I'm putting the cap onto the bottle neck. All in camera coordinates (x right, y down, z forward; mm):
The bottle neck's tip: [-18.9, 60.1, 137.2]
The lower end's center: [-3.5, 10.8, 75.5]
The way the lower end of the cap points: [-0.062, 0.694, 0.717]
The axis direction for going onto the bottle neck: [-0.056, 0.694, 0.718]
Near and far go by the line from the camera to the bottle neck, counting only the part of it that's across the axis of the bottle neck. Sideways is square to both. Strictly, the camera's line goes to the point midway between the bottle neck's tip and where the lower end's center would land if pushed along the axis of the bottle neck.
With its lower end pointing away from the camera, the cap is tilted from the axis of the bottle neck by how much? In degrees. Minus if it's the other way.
0.0
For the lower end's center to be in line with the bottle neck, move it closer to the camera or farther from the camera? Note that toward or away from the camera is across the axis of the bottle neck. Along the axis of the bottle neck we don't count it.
Farther
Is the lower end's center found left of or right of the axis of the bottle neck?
Right
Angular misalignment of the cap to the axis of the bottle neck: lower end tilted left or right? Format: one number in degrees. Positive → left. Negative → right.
0.3
